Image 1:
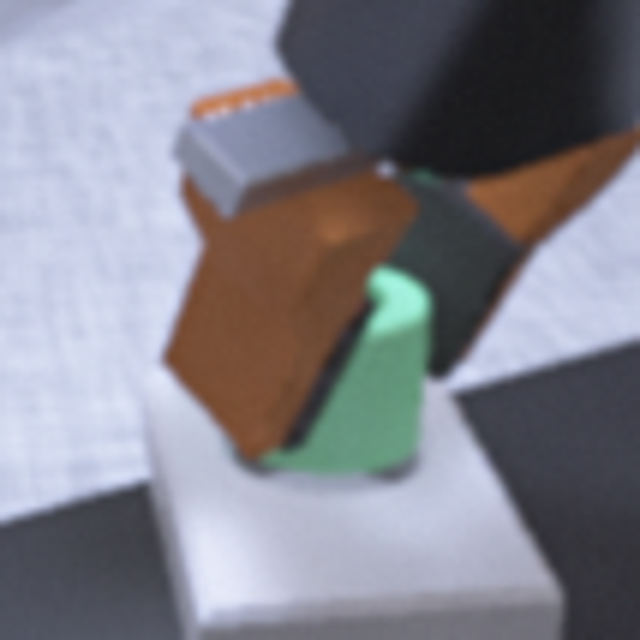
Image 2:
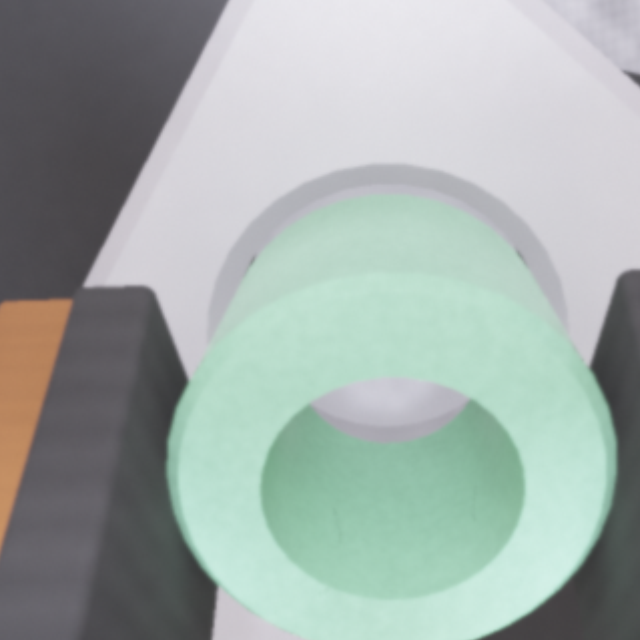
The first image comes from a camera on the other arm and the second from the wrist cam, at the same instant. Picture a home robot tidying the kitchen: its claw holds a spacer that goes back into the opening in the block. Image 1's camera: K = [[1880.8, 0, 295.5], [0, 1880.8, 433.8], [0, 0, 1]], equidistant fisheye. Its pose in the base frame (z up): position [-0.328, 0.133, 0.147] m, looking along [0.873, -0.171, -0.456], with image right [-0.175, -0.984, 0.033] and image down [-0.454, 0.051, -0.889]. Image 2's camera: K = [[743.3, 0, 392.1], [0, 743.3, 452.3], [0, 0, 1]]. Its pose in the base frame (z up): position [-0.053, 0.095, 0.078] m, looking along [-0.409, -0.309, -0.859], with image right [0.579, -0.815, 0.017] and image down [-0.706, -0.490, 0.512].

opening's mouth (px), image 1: (327, 441)
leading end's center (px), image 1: (327, 430)
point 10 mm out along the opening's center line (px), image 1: (330, 383)
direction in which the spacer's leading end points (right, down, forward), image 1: [-0.02, 0.89, 0.45]
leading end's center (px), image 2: (388, 360)
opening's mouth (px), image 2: (388, 353)
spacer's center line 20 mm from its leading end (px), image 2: (392, 478)
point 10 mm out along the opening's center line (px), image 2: (390, 402)
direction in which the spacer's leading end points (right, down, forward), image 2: [-0.02, -0.50, 0.86]
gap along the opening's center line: 2 mm
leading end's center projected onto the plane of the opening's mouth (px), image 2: (388, 353)
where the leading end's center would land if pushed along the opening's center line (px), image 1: (327, 441)
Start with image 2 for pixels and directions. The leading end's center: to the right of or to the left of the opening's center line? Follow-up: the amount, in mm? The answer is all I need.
0 mm
